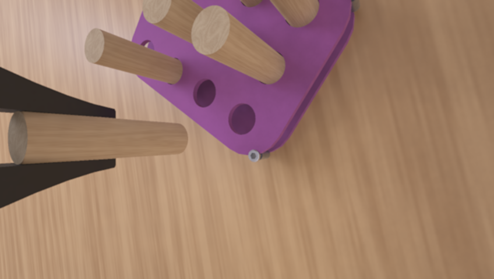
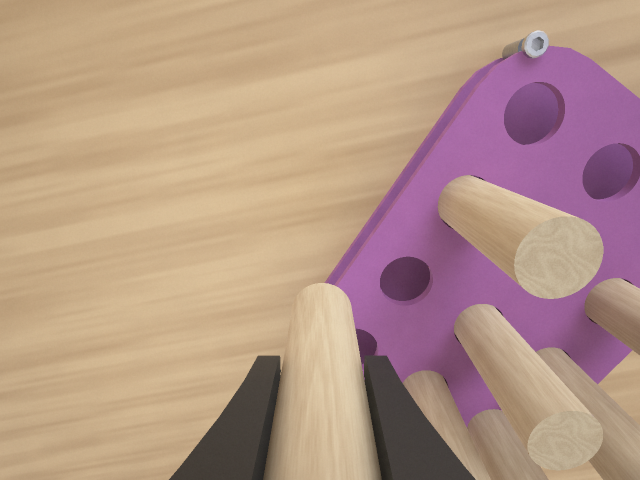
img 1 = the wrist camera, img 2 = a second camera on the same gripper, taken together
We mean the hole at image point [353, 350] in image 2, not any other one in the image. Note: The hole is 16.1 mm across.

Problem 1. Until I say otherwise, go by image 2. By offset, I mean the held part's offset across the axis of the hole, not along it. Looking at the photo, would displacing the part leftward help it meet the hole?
No

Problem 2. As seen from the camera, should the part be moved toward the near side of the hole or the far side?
far

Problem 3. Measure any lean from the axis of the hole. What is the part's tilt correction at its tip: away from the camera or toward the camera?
The tip needs 2° toward the camera.

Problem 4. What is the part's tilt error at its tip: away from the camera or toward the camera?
The tip is off by 2° away from the camera.

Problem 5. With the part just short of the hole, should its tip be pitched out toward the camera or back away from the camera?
Out toward the camera
